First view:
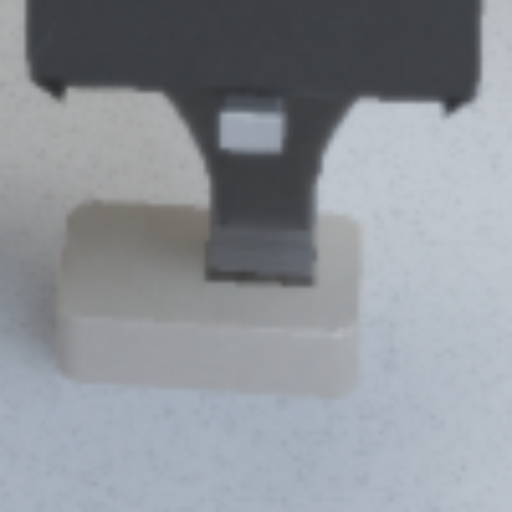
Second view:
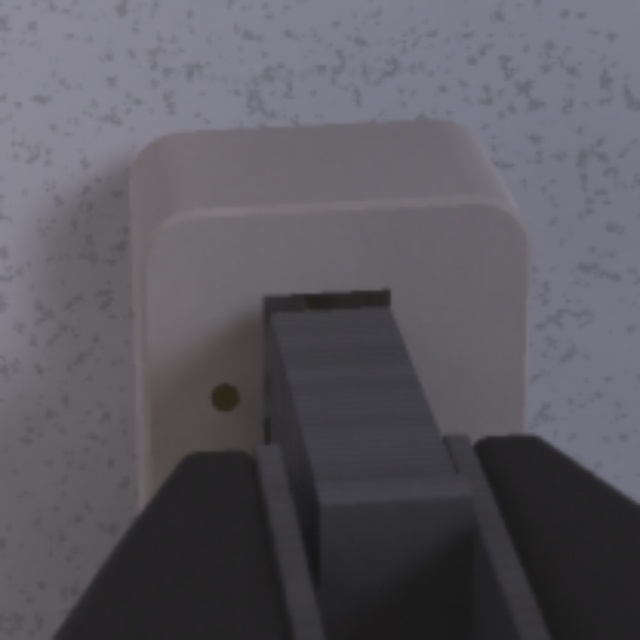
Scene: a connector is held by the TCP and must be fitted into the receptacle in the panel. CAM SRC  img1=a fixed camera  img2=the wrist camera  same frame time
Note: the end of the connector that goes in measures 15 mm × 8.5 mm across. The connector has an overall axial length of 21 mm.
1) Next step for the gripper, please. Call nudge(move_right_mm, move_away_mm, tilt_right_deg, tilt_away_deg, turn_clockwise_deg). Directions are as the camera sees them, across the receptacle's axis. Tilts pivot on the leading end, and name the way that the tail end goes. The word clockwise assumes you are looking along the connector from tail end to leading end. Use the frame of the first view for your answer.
nudge(-0.2, -0.1, 0, 0, 0)

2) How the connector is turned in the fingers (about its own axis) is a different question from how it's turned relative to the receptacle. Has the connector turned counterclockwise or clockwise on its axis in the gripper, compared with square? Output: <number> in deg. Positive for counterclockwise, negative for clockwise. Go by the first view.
0

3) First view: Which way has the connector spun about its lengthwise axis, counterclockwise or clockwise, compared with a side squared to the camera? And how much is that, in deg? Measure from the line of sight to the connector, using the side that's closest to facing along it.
clockwise, 2°
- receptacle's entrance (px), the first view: (261, 264)
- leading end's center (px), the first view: (262, 255)
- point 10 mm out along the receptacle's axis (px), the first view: (262, 210)
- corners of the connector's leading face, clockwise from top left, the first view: (212, 234), (315, 240), (313, 277), (209, 271)
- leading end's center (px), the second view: (329, 402)
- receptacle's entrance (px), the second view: (326, 390)
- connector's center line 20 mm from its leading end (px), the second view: (393, 614)
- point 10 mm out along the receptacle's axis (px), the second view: (354, 484)
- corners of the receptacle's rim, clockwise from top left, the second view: (262, 295), (391, 289), (389, 482), (264, 489)
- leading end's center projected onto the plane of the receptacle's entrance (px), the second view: (325, 388)
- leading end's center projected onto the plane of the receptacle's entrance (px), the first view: (262, 263)

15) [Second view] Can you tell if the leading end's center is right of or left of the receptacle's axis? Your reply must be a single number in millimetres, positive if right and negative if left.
-0.1

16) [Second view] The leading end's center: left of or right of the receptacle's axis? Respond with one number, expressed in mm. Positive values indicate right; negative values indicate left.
-0.1
